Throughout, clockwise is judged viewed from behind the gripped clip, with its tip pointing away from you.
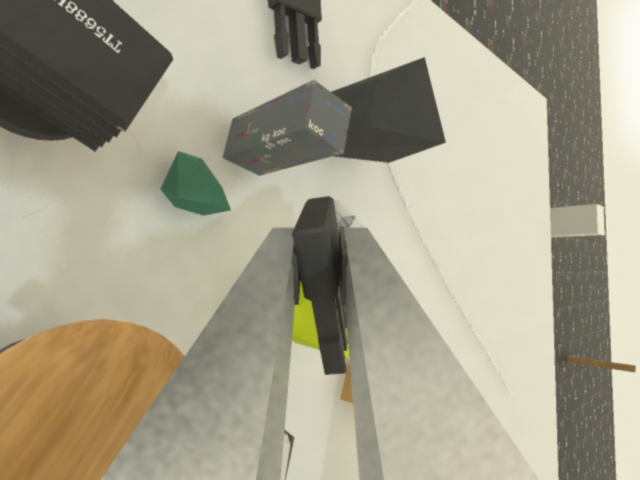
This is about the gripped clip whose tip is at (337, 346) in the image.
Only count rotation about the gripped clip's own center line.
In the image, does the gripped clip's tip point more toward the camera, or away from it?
away
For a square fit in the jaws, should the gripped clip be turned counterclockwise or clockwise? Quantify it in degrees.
counterclockwise, 5°
